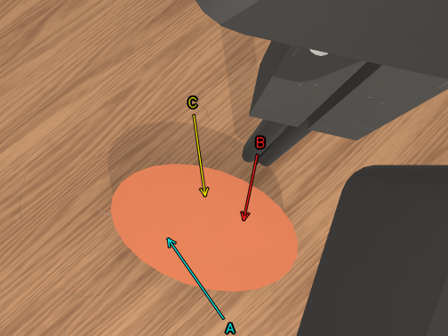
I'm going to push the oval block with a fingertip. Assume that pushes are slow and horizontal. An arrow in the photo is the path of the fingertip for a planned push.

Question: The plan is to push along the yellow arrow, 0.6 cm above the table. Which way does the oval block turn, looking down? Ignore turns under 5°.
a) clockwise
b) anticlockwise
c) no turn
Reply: c
